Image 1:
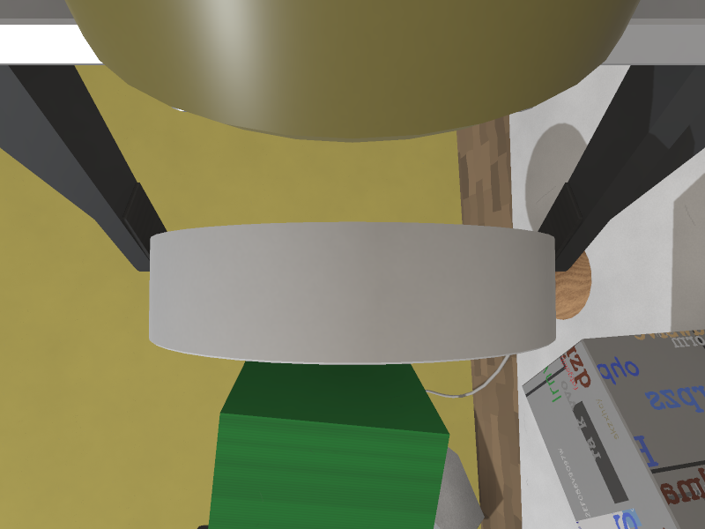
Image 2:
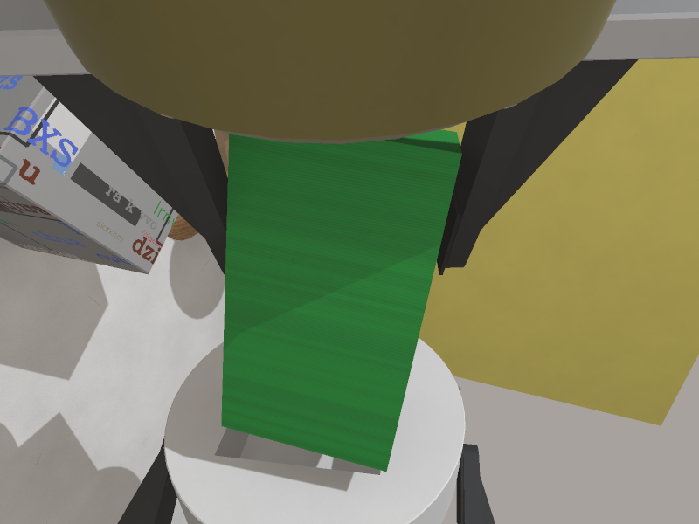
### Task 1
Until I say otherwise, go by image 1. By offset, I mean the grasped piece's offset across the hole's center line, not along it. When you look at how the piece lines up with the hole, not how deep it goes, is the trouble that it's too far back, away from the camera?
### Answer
No
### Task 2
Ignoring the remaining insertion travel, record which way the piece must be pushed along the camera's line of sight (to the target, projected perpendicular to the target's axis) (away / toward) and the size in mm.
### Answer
Away, 6.7 mm
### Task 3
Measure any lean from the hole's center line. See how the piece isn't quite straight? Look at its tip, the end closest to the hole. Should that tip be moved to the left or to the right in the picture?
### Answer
Left
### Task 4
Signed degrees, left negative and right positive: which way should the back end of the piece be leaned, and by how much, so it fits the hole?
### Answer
+8°
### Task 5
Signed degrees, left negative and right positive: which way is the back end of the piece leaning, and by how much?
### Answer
-8°
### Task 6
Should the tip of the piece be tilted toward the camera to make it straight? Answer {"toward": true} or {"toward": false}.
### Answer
{"toward": false}
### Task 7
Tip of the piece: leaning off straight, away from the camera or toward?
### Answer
Toward
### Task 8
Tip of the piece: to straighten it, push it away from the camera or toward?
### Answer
Away
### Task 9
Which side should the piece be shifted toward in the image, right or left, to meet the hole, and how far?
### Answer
Right, 5.5 mm
